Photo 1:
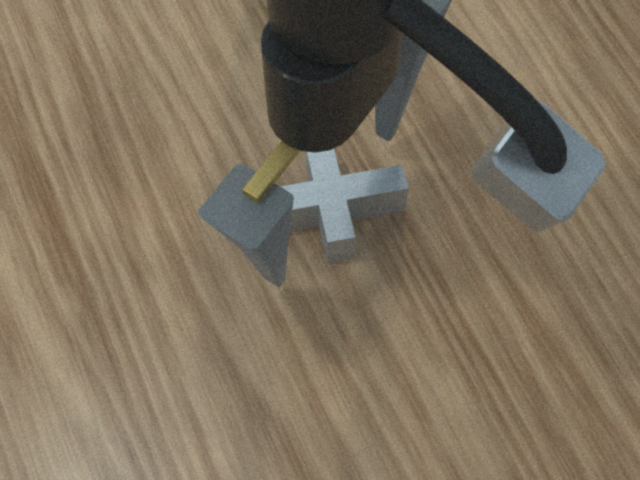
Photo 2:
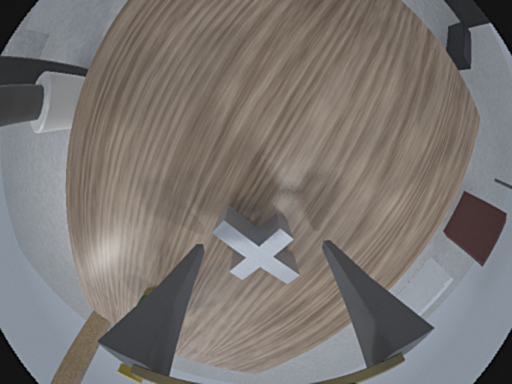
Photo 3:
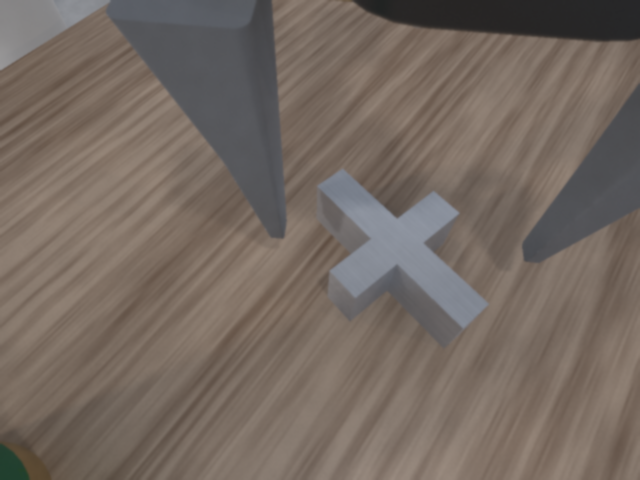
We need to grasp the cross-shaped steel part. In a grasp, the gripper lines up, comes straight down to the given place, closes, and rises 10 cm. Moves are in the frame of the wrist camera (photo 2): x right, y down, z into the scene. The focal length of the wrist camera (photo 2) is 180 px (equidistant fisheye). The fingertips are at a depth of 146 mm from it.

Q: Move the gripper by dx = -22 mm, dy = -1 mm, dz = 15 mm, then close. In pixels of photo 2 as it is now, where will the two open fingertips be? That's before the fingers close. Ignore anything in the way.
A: (186, 241) and (294, 240)

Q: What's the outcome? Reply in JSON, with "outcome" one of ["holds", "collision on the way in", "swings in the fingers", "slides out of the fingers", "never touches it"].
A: {"outcome": "holds"}
